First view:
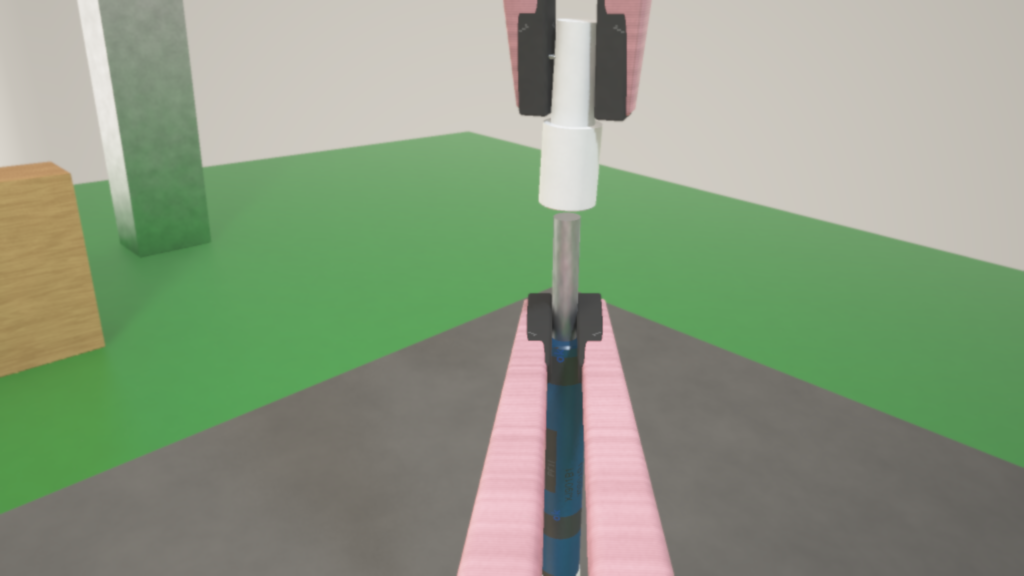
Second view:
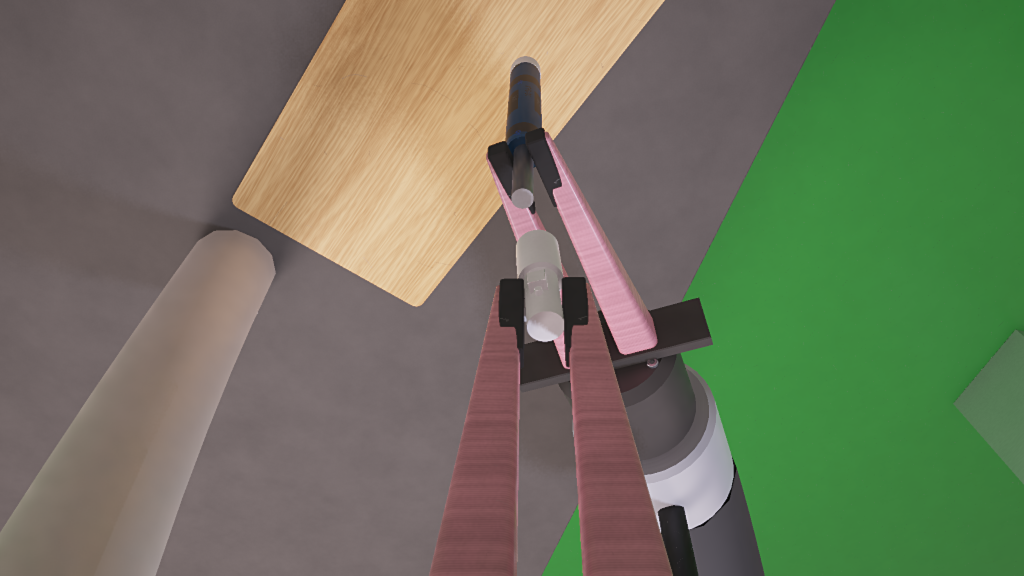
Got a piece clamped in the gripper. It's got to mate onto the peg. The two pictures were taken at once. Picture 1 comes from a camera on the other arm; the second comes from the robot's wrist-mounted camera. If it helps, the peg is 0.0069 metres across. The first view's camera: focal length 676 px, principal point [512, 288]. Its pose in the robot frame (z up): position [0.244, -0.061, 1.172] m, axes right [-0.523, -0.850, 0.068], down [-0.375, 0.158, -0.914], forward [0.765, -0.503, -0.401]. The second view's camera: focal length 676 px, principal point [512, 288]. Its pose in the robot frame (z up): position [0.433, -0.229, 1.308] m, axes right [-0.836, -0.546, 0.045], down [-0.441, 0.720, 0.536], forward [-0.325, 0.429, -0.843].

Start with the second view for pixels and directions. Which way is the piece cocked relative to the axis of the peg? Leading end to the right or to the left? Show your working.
Leading end at [537, 247]
30 mm back along its center line: [543, 305]
If it were straight, that would be at [537, 305]
The difference has a component of 5.6 px to the right
At about 3.72 px/mm, that's 5.6 / 3.72 = 1.5 mm
Its back end leans asin(1.5 / 30) = 3° that way, so its leading end points to the left
Answer: left
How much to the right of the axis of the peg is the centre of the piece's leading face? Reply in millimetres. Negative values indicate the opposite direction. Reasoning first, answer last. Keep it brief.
Leading end at [537, 247], peg at [522, 198]
Gap along the axis ≈ 7.8 mm
Pushed straight on, it lands at [536, 235]
Its miss has a component of 14.6 px to the right
Scale that way ≈ 3.23 px/mm
Offset = 14.6 / 3.23 = 4.5 mm
Answer: 4.5
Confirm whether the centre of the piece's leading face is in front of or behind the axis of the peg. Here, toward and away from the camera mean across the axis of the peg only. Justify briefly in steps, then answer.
The second view: leading end at [537, 247], peg at [522, 198]
The first view: leading end at [567, 202], peg at [567, 216]
Let g be the gap along the axis, d the offset away from the second view's camera, and s the offset to the right in the second view
s ≈ 4.5 mm
In the second view it looks 14.8 mm out along the axis: 0.46 g + 0.89 d - 0.02 s = 14.8
In the first view it looks 3.2 mm out along the axis: 0.95 g - 0.29 d - 0.1 s = 3.2
Solving: g = 7.7 mm, d = 12.7 mm
Answer: behind
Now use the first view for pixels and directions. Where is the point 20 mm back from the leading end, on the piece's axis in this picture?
[573, 115]
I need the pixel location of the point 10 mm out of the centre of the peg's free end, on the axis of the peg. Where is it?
[567, 178]
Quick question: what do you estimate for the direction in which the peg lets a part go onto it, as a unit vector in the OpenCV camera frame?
[0.01, 0.91, 0.41]
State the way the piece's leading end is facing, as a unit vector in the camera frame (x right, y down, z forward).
[-0.04, 0.91, 0.42]
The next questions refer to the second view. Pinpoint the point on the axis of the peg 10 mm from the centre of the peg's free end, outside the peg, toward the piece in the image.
[522, 214]
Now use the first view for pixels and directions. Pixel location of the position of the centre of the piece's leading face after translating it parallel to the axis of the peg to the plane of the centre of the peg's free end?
[566, 234]
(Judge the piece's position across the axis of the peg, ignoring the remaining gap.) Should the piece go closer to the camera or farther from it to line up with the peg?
Farther
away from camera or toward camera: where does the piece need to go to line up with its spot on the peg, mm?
away from camera, 13.5 mm
